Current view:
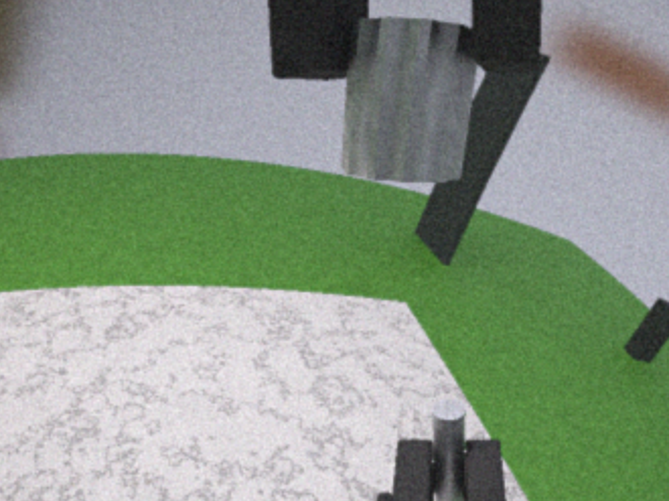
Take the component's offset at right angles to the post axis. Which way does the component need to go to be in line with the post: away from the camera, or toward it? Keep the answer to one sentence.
It needs to go away from the camera.
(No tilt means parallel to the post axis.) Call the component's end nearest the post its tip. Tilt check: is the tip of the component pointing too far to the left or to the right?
left
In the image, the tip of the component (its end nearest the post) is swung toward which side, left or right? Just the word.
left
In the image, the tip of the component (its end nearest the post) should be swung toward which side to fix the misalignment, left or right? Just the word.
right
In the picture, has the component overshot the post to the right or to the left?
It has overshot to the left.
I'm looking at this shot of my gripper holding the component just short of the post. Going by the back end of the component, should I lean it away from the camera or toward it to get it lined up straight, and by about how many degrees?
Away from the camera, 3°
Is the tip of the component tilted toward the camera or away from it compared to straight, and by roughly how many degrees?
Away from the camera, 3°
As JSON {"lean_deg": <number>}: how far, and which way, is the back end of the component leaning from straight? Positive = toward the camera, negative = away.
{"lean_deg": 3}
